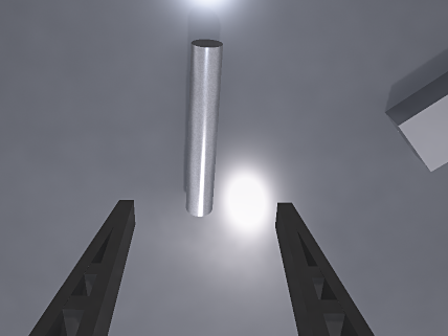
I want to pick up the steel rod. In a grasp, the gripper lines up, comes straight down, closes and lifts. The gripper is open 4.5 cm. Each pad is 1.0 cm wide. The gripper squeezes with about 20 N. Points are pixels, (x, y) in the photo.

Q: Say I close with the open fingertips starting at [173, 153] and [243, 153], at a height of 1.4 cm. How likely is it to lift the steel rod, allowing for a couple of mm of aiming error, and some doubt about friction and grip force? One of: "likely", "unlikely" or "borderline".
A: borderline
